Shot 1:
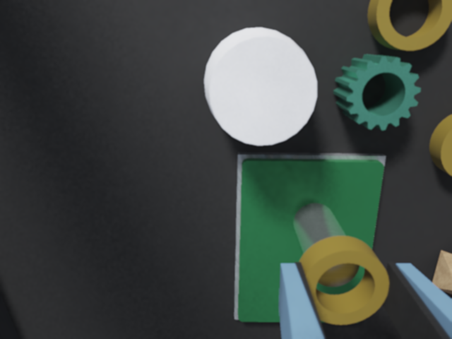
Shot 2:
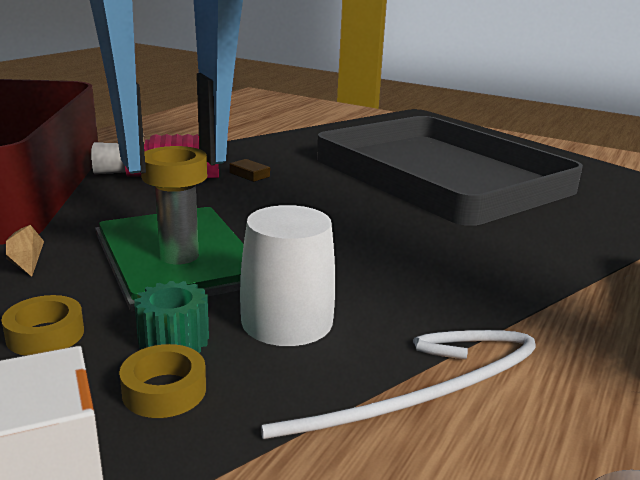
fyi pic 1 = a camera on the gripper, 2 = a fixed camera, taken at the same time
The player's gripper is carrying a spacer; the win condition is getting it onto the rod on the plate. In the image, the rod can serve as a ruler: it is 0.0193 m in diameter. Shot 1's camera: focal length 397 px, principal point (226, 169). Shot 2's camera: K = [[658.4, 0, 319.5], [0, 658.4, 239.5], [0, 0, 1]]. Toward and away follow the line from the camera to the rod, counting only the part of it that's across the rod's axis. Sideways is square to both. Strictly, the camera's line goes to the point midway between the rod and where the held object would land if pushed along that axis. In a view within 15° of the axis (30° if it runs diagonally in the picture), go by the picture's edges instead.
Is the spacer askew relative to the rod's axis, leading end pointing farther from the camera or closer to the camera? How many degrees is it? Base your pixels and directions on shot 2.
0 degrees
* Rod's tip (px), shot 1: (334, 265)
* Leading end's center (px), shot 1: (336, 271)
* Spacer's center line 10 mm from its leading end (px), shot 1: (344, 287)
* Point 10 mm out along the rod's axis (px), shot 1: (341, 280)
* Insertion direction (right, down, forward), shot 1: [0.00, -0.32, 0.95]
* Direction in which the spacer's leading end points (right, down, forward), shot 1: [-0.01, -0.32, 0.95]
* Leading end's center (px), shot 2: (174, 177)
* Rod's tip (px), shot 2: (175, 184)
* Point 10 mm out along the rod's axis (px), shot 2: (174, 164)
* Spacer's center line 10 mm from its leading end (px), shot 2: (173, 157)
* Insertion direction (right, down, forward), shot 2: [-0.04, 0.91, 0.42]
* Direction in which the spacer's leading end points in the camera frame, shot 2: [-0.03, 0.91, 0.42]
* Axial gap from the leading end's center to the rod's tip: 4 mm
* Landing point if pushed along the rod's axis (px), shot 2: (175, 184)
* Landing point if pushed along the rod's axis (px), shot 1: (334, 266)
